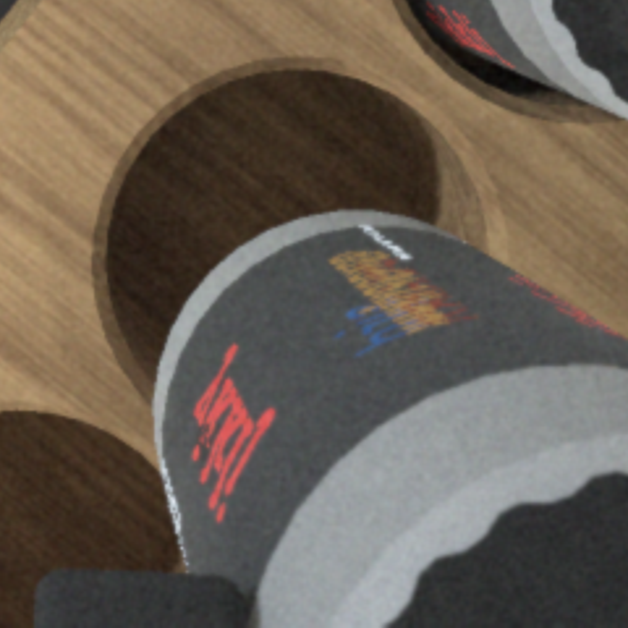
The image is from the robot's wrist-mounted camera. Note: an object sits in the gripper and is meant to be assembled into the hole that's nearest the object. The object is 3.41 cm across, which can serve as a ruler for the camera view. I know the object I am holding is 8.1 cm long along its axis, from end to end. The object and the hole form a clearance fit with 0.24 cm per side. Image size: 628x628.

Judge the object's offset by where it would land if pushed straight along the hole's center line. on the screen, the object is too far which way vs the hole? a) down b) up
a

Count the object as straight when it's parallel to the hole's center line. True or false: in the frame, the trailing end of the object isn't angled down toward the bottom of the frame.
True
